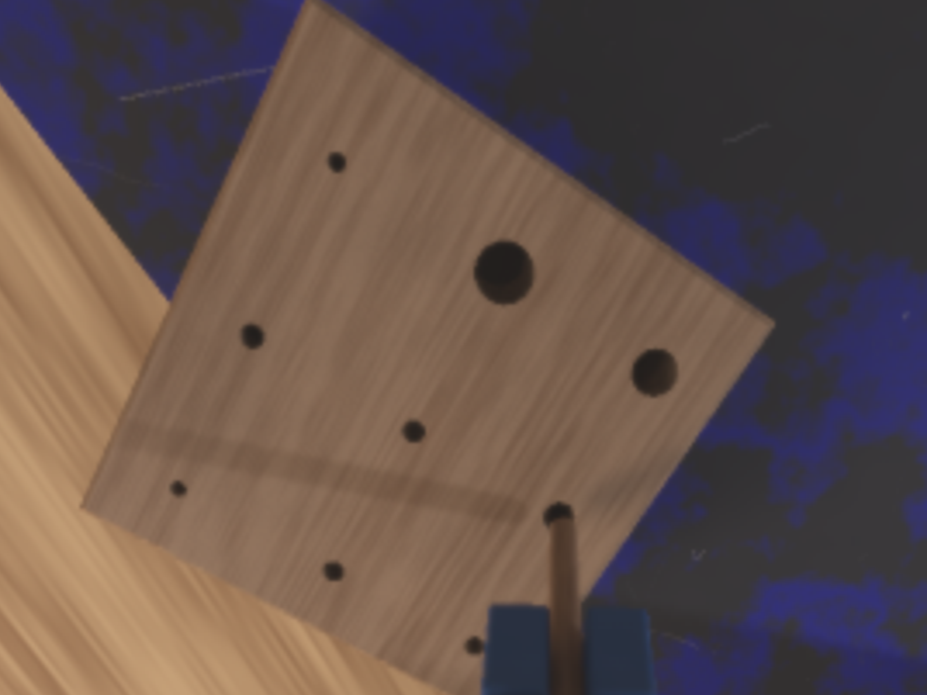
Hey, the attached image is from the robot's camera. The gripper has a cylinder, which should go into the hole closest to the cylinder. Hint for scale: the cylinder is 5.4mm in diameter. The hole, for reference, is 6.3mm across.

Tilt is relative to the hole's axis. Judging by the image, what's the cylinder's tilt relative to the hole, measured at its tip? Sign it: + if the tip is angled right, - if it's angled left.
6°

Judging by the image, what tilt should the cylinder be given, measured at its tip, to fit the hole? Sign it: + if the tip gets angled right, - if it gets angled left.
-6°

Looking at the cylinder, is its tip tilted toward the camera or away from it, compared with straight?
toward

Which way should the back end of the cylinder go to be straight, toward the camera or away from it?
Toward the camera, by 3°.
